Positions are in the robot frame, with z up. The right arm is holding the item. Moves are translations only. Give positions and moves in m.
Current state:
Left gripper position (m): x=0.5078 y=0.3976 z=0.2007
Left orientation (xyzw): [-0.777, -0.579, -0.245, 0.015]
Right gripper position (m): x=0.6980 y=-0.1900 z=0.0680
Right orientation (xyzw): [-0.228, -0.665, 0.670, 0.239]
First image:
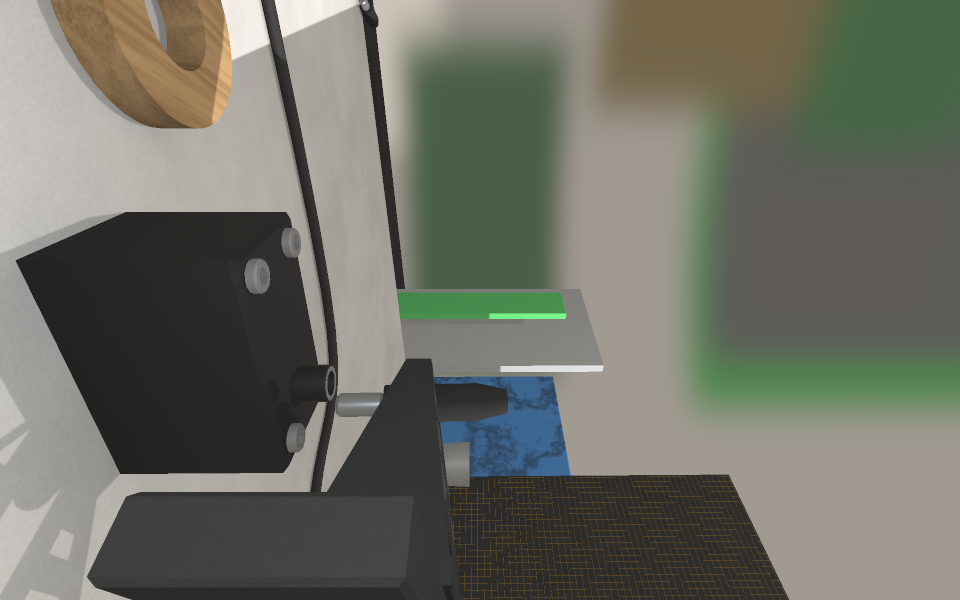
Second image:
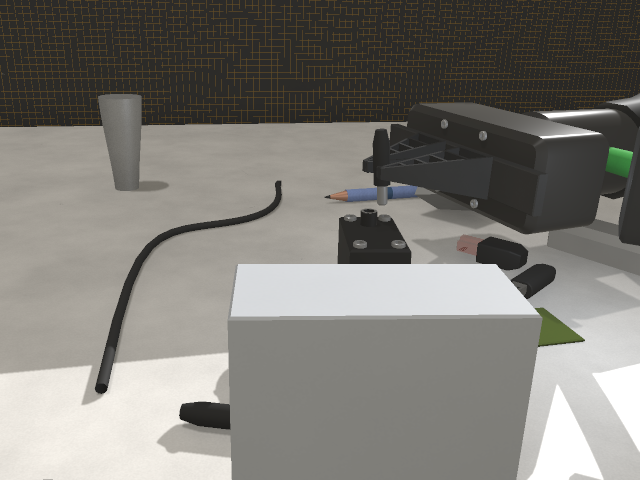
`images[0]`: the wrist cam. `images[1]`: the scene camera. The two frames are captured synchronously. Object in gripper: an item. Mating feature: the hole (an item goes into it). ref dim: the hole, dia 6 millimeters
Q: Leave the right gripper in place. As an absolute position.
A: x=0.6980 y=-0.1900 z=0.0680
